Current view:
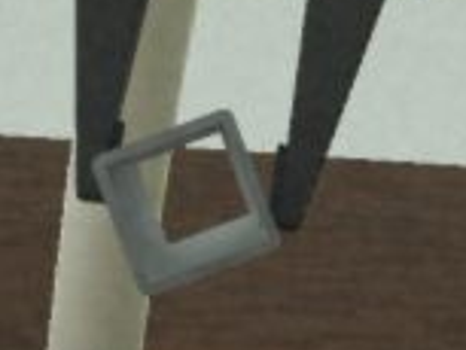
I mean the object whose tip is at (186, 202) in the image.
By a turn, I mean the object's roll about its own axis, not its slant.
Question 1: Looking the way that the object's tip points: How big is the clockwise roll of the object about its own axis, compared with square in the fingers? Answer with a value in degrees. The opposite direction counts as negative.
28.8
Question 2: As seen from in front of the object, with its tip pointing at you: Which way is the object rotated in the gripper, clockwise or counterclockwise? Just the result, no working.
Counterclockwise
